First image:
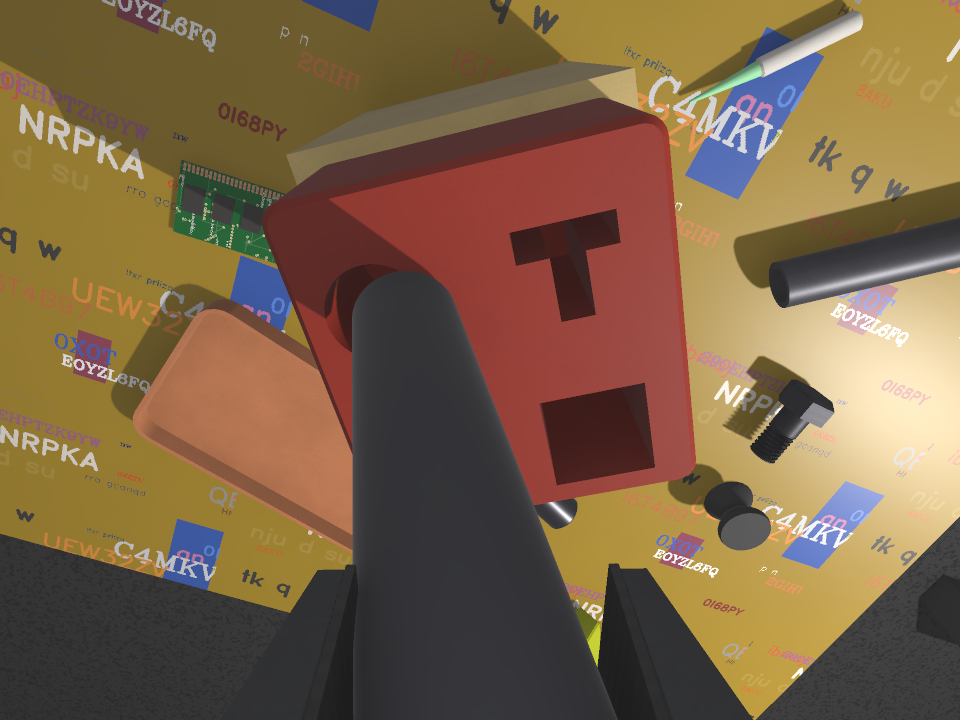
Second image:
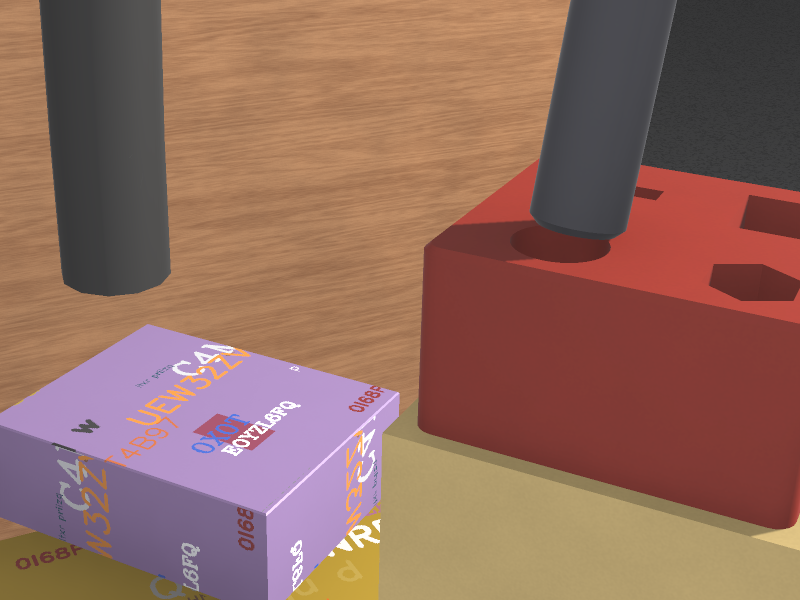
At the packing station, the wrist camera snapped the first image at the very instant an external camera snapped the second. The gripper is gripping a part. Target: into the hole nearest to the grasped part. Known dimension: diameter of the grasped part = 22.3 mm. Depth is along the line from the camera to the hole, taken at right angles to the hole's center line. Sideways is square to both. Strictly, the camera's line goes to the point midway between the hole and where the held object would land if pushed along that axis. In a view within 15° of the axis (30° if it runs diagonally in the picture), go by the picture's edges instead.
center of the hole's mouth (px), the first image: [376, 313]
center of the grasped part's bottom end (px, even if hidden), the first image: [404, 317]
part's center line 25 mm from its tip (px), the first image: [415, 373]
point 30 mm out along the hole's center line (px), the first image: [349, 380]
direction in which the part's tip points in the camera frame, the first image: [-0.19, -0.46, 0.87]
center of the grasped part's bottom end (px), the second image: [576, 228]
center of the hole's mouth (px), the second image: [560, 243]
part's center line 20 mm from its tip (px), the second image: [593, 141]
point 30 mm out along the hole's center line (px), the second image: [571, 113]
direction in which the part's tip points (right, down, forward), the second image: [-0.16, 0.94, 0.29]
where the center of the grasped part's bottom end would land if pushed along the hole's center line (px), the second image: [575, 235]
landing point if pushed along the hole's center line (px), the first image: [405, 313]
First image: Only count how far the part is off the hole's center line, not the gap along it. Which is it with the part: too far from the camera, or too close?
Too close to the camera, 2.3 mm.
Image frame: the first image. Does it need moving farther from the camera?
Yes.
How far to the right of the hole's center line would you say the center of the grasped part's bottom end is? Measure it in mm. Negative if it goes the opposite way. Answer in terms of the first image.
6.0
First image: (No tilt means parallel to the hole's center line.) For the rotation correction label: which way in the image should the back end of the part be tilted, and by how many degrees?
Left, 10.4°
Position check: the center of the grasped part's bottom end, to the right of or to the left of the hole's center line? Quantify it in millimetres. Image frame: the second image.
3.3 mm right
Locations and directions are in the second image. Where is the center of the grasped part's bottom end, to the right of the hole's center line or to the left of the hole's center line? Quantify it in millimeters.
3.3 mm right
